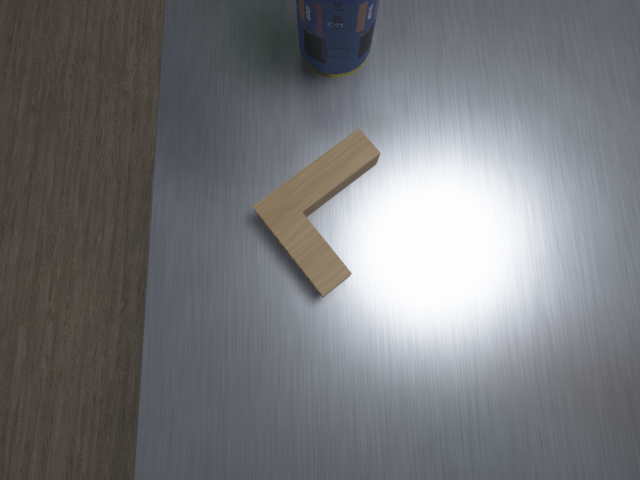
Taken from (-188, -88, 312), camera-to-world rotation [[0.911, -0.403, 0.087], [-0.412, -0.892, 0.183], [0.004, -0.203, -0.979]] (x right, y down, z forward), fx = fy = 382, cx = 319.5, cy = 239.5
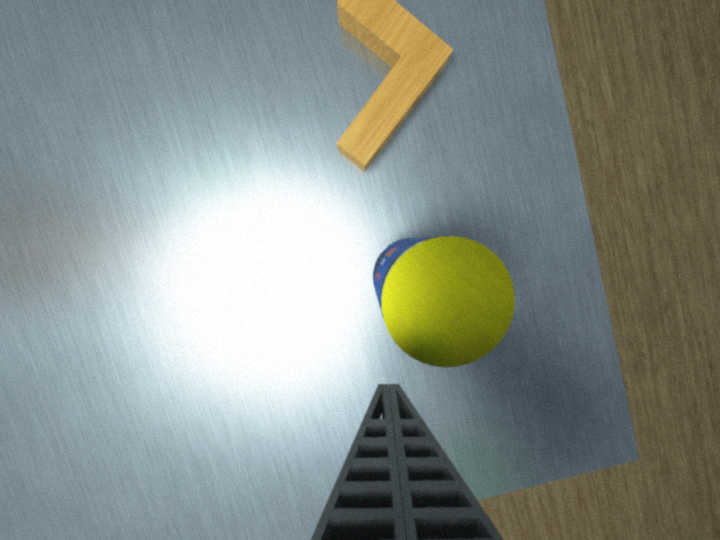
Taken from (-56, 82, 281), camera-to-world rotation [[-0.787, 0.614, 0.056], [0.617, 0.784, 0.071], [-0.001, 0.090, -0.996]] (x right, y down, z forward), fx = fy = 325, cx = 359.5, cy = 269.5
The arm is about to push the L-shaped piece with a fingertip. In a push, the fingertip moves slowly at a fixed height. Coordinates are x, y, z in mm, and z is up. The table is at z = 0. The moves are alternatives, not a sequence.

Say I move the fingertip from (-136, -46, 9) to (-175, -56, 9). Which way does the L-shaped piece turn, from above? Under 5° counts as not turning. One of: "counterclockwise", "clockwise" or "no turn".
clockwise

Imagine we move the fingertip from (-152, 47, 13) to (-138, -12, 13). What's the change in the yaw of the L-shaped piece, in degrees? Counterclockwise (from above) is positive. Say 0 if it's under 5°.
-27

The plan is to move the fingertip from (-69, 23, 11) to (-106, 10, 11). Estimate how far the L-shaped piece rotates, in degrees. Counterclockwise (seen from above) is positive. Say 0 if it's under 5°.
0

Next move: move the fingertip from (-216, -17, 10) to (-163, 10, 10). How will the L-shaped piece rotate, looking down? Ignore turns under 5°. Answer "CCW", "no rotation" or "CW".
CW

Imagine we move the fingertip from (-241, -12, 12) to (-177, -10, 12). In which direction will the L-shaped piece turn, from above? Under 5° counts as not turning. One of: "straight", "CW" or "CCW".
straight

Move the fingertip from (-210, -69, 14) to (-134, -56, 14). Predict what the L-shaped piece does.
It slides, and turns counterclockwise by about 40° (seen from above).

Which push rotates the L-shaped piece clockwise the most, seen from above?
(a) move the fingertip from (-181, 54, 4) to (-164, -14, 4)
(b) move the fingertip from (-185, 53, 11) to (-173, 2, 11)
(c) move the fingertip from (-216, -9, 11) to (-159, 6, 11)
(c)

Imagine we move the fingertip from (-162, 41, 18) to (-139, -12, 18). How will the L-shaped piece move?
It slides, and turns clockwise by about 20° (seen from above).
